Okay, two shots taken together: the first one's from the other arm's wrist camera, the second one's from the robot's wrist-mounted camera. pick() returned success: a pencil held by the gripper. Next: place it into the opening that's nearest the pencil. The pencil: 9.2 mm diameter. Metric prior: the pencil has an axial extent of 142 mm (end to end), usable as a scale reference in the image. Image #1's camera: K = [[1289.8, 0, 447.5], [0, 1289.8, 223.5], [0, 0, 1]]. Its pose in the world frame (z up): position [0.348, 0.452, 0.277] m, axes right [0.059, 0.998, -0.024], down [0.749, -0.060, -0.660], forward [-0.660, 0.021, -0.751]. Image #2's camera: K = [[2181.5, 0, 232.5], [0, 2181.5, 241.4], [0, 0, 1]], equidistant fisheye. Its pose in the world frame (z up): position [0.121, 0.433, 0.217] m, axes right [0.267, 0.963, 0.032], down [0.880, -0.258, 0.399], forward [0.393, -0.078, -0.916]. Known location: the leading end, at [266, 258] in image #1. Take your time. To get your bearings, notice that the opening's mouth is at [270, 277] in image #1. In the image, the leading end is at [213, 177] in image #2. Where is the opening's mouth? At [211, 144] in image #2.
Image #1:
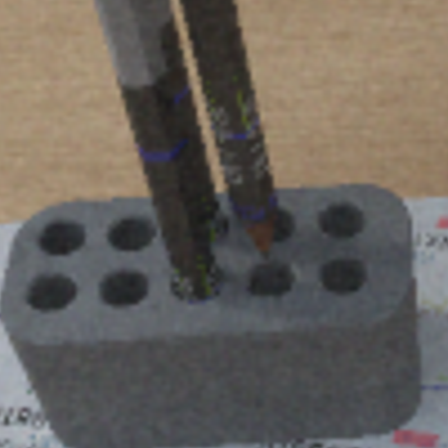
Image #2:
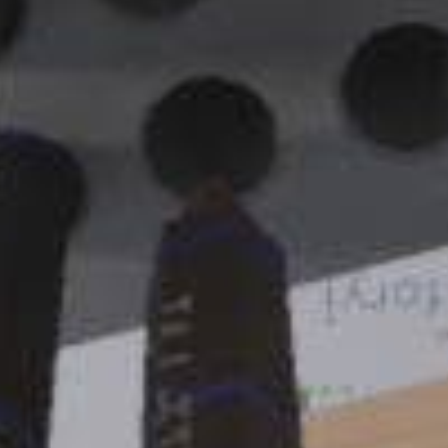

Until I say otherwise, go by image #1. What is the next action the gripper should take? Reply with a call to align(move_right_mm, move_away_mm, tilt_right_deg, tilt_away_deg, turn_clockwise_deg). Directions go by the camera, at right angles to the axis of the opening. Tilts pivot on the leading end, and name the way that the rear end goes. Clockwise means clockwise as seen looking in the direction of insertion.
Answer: align(0.0, 0.0, 1, 0, 0)
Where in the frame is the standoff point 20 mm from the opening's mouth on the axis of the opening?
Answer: [257, 214]
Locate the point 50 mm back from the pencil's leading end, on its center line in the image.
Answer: [225, 78]
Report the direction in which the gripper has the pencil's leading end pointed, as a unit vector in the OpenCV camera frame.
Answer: [0.04, 0.65, 0.76]
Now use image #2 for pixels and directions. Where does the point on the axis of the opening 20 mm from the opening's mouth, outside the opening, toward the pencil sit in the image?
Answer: [218, 255]
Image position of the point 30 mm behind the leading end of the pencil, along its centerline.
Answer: [218, 375]
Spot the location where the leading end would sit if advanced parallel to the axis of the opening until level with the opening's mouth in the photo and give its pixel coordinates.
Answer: [211, 144]
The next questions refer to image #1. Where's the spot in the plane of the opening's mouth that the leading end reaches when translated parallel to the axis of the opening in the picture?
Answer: [270, 277]
